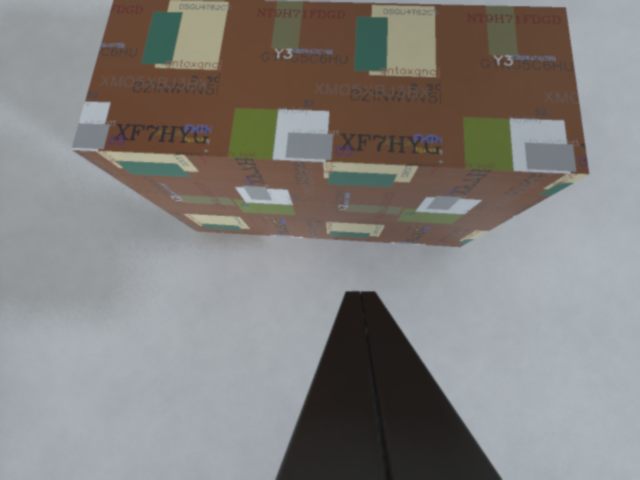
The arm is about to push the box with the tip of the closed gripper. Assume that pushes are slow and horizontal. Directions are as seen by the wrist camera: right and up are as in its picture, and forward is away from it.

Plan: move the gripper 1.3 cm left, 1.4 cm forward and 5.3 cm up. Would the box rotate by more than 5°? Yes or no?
No
